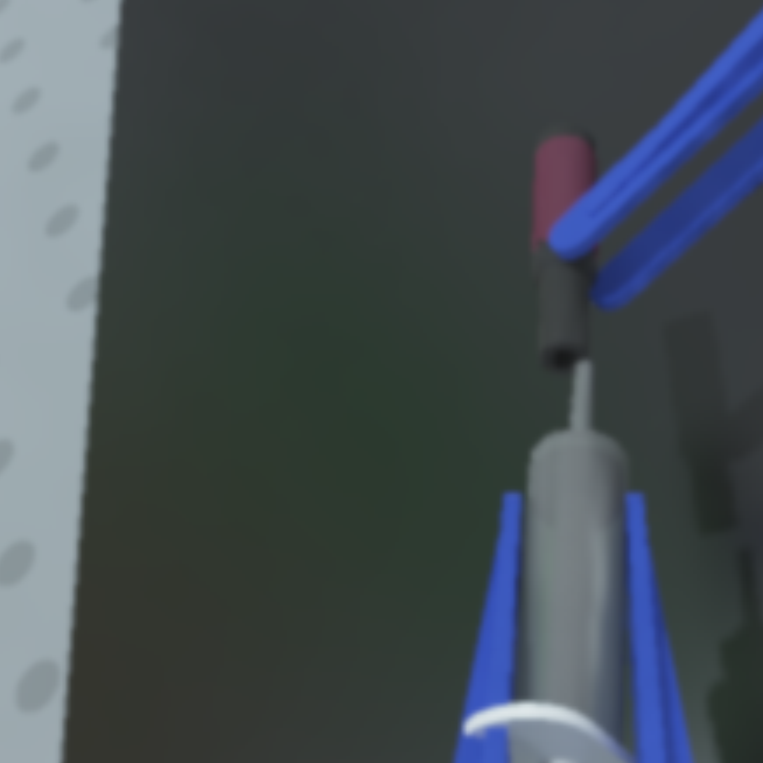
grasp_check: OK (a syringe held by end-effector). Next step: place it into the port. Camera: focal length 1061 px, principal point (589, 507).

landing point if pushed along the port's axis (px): (585, 344)
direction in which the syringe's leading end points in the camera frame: [0.04, -0.79, 0.61]
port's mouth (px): (564, 359)
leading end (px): (585, 368)

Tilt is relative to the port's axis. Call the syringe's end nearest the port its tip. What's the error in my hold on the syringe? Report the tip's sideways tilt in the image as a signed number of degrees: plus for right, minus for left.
2.8°

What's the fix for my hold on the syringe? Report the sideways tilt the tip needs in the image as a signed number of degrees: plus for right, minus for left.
-2.8°
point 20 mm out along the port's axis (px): (564, 457)

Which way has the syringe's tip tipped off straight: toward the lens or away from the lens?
Away from the lens, by 1.7°.

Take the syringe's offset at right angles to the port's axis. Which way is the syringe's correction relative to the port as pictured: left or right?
Left

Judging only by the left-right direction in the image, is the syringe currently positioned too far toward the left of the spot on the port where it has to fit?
No

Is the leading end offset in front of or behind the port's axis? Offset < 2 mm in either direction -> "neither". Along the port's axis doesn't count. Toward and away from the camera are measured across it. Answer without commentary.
in front

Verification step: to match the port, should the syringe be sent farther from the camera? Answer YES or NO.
YES
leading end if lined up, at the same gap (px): (564, 383)
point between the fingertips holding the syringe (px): (573, 506)
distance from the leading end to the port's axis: 4.8 mm
